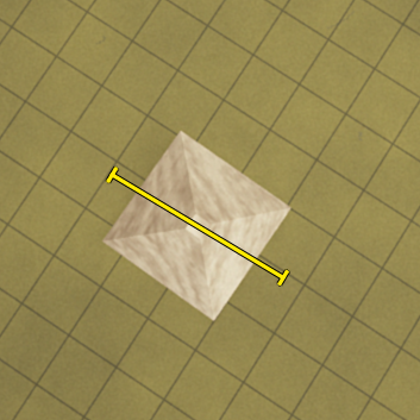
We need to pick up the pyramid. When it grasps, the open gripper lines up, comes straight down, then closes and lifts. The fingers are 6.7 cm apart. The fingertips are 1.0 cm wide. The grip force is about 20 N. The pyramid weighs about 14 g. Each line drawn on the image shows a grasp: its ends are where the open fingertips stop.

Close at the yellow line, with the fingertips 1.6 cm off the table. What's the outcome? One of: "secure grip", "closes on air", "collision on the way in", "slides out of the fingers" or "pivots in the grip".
slides out of the fingers
